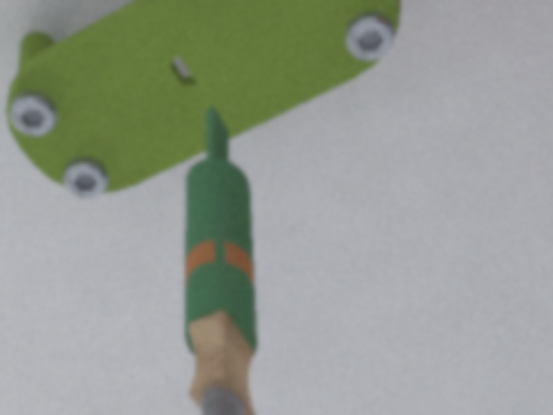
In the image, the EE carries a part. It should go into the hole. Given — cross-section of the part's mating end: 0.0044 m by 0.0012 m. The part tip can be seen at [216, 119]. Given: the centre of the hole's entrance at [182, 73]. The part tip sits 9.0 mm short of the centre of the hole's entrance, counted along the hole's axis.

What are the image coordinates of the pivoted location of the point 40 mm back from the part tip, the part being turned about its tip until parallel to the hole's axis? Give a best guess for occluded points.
[229, 353]
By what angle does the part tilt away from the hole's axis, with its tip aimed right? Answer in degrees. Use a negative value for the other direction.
1.2
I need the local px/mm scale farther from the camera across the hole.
6.8
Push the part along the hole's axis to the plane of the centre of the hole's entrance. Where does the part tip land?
[213, 75]
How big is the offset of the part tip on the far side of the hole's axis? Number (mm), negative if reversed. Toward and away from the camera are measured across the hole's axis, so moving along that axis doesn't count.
1
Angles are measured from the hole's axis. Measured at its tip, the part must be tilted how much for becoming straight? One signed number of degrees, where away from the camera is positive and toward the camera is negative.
-2.3°
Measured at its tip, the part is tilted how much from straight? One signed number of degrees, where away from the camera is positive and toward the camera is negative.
+2.3°
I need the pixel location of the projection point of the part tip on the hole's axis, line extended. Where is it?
[183, 117]
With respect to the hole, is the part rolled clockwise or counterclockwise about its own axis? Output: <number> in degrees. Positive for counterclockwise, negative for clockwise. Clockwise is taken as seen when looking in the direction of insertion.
-1.9
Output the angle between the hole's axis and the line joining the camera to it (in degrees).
35.0°
